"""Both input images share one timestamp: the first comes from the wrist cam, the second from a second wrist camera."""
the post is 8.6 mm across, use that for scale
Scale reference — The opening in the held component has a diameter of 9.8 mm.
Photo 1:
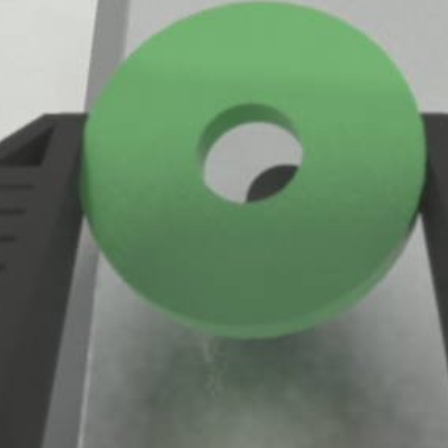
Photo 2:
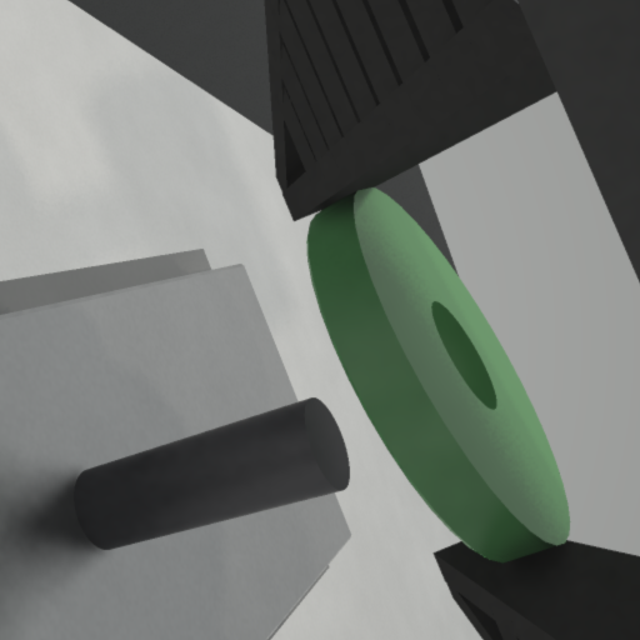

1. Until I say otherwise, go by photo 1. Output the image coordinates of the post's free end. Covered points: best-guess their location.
[287, 203]
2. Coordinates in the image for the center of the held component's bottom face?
[255, 170]
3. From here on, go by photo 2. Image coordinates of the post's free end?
[327, 443]
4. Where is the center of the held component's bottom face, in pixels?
[414, 377]
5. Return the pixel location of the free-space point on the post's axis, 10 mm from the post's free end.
[440, 411]
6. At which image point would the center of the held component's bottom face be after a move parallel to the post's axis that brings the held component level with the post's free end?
[313, 409]
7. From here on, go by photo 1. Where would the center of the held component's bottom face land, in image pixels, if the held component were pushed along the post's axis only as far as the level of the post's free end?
[254, 204]
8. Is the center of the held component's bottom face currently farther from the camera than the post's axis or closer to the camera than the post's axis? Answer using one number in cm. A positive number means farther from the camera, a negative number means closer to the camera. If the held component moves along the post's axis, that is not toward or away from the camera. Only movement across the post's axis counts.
0.0
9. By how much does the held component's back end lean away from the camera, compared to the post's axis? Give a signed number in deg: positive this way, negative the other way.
0
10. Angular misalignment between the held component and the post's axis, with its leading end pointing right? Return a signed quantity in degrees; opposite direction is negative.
8
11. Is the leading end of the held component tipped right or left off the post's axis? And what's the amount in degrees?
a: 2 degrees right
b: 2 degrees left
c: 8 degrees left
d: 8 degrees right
d
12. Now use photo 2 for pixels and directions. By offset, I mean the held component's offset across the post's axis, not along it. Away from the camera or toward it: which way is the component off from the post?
toward
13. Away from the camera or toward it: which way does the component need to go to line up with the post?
away
